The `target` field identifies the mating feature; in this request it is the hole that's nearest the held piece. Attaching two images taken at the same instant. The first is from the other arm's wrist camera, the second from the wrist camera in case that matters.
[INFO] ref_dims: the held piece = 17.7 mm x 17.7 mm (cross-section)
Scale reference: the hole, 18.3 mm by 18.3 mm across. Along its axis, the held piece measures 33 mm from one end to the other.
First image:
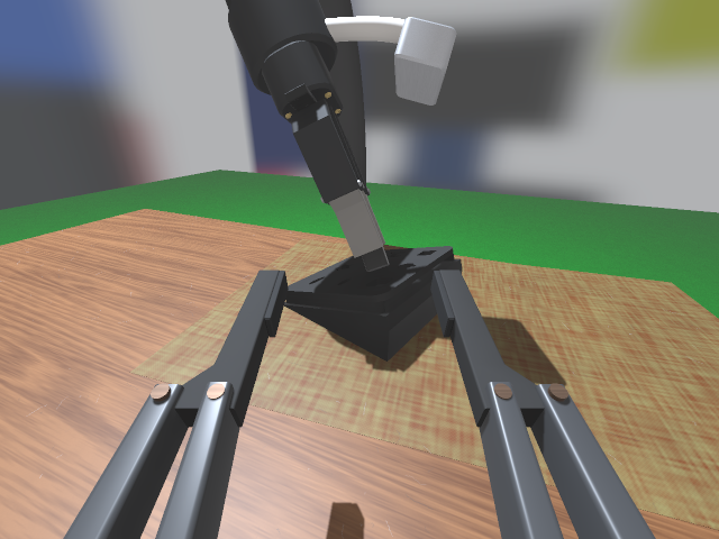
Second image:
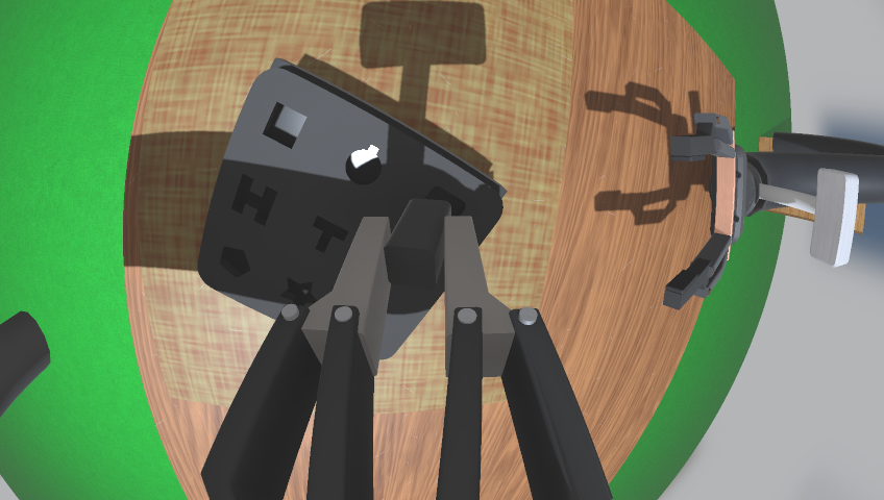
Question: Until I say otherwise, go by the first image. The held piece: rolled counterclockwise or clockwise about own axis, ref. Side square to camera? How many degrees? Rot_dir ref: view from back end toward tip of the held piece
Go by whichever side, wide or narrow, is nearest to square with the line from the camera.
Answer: Clockwise, 6.2 deg
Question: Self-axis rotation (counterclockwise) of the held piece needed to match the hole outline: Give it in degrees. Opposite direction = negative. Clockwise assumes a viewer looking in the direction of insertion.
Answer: -34.2
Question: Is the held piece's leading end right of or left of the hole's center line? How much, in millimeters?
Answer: Right, 2 mm
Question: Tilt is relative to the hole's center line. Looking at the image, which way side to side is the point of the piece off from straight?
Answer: Right
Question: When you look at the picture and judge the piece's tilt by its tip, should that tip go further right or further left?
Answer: The tip should go further left.
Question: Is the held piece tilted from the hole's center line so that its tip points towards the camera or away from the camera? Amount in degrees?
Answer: Towards, 18.7 deg
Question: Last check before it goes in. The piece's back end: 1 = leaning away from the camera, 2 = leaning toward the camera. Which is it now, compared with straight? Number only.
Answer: 1
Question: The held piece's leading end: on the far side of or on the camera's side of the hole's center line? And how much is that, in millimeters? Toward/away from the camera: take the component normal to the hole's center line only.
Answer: Far side, 5 mm
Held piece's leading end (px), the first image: [378, 268]
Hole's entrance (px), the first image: [379, 282]
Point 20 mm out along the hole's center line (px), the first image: [374, 258]
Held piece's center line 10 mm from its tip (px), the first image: [374, 256]
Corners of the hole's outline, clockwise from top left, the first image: [363, 286], [377, 277], [395, 278], [382, 286]
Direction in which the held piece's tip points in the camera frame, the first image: [0.32, 0.94, -0.09]
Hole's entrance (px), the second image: [440, 210]
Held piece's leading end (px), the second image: [430, 218]
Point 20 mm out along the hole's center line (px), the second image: [446, 229]
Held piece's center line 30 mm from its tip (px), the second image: [411, 263]
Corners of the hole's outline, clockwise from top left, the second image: [434, 183], [468, 204], [446, 235], [412, 217]
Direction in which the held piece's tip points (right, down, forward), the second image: [0.19, -0.60, 0.78]
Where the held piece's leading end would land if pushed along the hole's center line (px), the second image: [428, 209]
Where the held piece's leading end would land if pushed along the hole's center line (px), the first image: [381, 279]
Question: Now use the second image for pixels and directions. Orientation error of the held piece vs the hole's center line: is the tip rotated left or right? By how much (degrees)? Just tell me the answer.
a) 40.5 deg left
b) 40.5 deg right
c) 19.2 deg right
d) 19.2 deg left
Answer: c
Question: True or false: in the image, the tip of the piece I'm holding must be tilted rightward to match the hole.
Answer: False
